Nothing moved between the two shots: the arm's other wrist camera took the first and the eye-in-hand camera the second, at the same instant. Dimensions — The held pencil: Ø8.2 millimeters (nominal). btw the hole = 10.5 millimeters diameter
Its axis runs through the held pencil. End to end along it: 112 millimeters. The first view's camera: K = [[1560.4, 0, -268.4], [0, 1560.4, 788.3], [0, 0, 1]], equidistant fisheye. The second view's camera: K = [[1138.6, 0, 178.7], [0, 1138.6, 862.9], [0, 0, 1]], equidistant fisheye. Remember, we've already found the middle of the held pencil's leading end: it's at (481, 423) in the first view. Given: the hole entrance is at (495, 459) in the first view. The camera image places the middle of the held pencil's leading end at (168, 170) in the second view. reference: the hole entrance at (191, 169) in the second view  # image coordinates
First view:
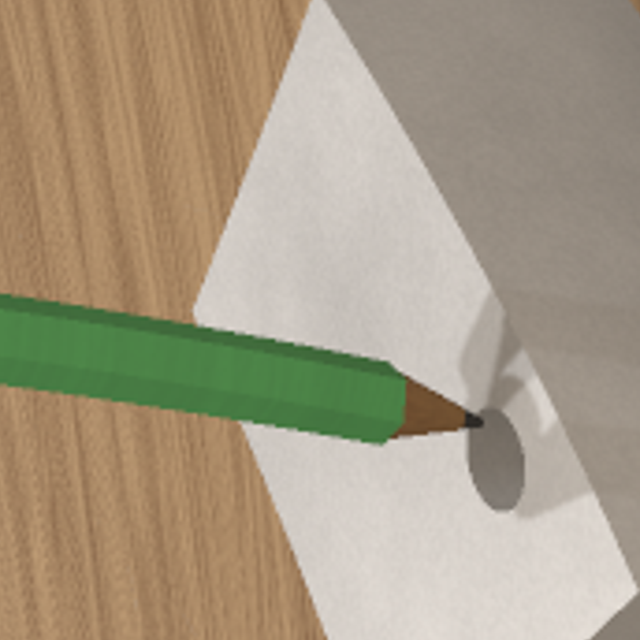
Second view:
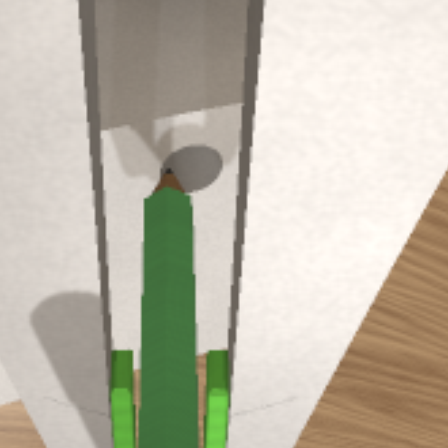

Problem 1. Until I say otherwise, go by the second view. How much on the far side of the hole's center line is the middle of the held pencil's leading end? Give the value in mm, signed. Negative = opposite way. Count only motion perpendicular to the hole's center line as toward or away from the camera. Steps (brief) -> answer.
The second view: leading end at (168, 170), hole at (191, 169)
The first view: leading end at (481, 423), hole at (495, 459)
Let g be the gap along the axis, d the offset away from the second view's camera, and s the offset to the right in the second view
s ≈ -3.5 mm
In the second view it looks -1.2 mm out along the axis: 0.67 g + 0.74 d + 0.01 s = -1.2
In the first view it looks -3.8 mm across the axis (down is positive): 0.64 d + 0.77 s = -3.8
Solving: g = 0.2 mm, d = -1.7 mm
So: -1.7
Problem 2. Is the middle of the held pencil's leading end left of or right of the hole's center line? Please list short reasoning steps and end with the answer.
Leading end at (168, 170), hole at (191, 169)
Gap along the axis ≈ 0.3 mm
Pushed straight in, it lands at (168, 169)
Its miss has a component of 21.3 px left
Scale that way ≈ 6.18 px/mm
Offset = 21.3 / 6.18 = 3.4 mm
So: Left
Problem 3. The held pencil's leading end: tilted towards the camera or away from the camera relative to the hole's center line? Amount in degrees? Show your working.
Leading end at (168, 170)
50 mm back along its center line: (169, 365)
If it were straight, that would be at (259, 393)
The difference has a component of 46.1 px towards the camera
At about 4.49 px/mm, that's 46.1 / 4.49 = 10.3 mm
Its tail end leans asin(10.3 / 50) = 12° that way, so its leading end points away from the camera
So: Away, 12 degrees
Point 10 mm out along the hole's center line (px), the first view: (412, 473)
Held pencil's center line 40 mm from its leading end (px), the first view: (114, 356)
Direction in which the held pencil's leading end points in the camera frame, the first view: [0.99, 0.07, 0.13]
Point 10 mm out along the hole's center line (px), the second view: (208, 206)
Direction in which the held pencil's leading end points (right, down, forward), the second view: [-0.01, -0.92, 0.40]
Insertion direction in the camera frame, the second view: [-0.25, -0.93, 0.26]
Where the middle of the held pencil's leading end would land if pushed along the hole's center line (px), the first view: (483, 422)
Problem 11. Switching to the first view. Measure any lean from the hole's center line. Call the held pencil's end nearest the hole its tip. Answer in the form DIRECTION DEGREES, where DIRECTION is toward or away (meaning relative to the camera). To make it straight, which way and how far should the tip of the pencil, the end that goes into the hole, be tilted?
toward 2
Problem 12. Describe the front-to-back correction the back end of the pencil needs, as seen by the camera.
Leaning away from the camera
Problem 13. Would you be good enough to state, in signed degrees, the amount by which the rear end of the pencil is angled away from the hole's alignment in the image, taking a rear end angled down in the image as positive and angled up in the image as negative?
-16°
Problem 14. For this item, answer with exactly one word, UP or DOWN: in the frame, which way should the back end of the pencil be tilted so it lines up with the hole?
DOWN
